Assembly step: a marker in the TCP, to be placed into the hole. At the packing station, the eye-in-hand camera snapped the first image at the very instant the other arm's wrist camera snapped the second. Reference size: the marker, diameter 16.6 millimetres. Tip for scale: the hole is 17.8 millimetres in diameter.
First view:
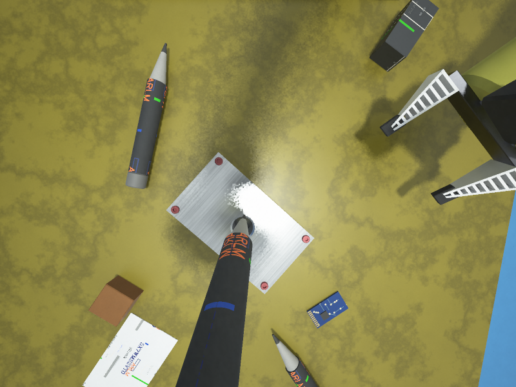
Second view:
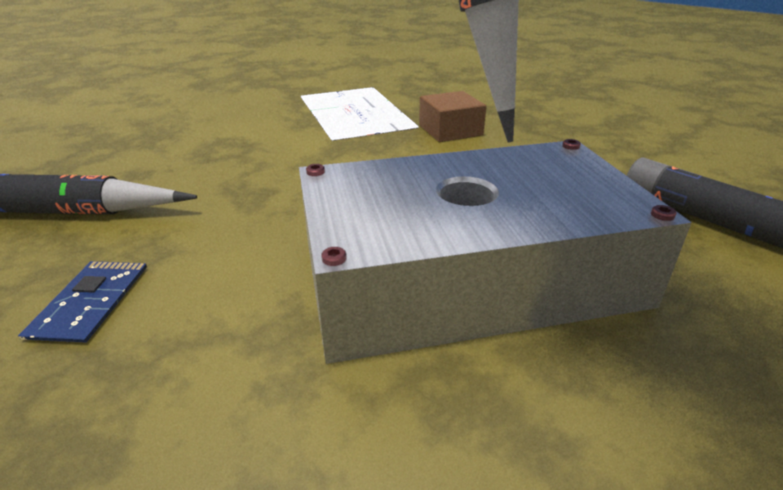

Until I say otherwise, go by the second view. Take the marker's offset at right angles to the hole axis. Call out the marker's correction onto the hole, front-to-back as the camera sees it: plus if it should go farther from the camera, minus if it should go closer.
+6.8 mm

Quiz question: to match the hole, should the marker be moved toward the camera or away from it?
Away from it

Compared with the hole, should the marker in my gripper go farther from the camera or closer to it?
It should go farther from the camera.

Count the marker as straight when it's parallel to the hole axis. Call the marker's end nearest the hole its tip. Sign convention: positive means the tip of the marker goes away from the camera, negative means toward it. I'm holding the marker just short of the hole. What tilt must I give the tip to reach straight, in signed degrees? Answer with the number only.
13

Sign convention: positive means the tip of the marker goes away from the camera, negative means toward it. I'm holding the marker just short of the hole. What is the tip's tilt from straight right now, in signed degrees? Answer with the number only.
-13

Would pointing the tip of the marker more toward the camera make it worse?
Yes

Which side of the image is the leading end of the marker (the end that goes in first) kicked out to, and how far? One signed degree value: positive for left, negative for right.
-15°

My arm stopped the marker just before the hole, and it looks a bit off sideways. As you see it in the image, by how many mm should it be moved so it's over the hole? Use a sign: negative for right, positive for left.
+11.5 mm

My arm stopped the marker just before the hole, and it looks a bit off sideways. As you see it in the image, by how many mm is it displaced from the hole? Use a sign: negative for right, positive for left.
-11.5 mm
